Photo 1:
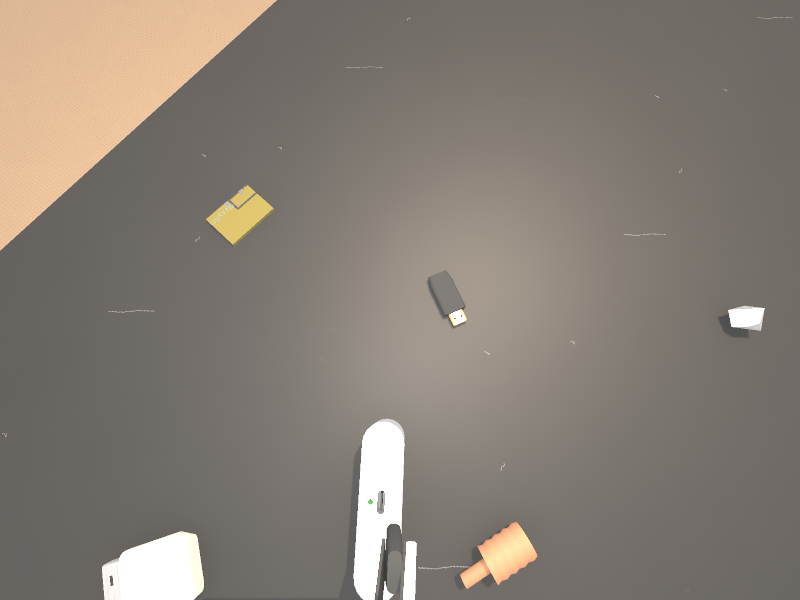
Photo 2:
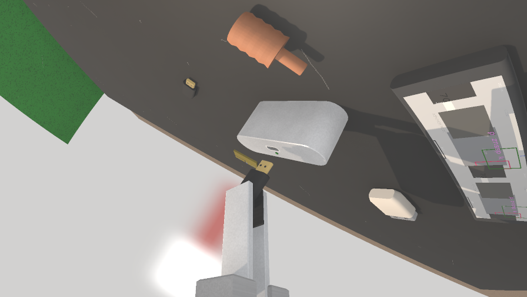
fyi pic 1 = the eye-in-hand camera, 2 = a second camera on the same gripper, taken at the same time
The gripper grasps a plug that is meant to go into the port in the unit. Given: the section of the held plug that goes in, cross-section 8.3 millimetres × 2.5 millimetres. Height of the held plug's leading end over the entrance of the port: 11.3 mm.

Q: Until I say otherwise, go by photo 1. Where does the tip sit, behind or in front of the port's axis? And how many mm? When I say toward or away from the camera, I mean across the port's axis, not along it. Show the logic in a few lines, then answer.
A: Photo 1: tip at (392, 536), port at (381, 502)
Photo 2: tip at (267, 162), port at (272, 148)
Let g be the gap along the axis, d the offset away from photo 1's camera, and s the offset to the right in photo 1
s ≈ 7.0 mm
In photo 1 it looks 10.1 mm out along the axis: 0.24 g + 0.97 d - 0.08 s = 10.1
In photo 2 it looks 7.3 mm out along the axis: 0.95 g - 0.21 d - 0.23 s = 7.3
Solving: g = 11.2 mm, d = 8.2 mm
So: Behind, 8.2 mm
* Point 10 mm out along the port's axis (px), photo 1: (379, 509)
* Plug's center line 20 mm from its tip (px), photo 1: (393, 557)
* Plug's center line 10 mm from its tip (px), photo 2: (257, 177)
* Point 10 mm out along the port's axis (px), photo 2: (264, 163)
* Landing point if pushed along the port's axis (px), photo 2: (278, 144)
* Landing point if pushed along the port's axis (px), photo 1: (393, 527)
